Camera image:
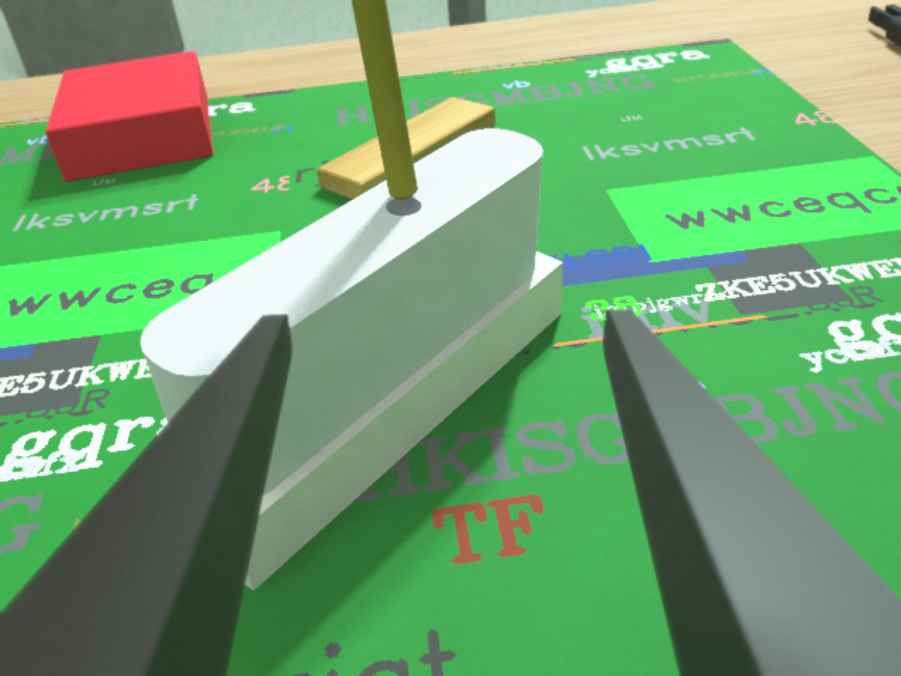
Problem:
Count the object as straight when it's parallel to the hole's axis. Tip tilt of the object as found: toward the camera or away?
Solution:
As found, the tip is tilted 5° toward the camera.

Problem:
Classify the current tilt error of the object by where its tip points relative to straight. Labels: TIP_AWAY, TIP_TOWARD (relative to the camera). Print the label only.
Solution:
TIP_TOWARD

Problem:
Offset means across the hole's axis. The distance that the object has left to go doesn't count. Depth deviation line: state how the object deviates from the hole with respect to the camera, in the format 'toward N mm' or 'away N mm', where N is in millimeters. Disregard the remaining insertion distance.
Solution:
away 3.4 mm

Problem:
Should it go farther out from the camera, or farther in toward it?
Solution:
Farther in toward the camera, 3.4 mm.

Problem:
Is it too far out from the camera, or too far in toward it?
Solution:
Too far out from the camera, 3.4 mm.

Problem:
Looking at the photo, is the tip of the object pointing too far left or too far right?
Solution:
It's pointing too far right.

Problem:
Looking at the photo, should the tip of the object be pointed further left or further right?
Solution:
It should be pointed further left.
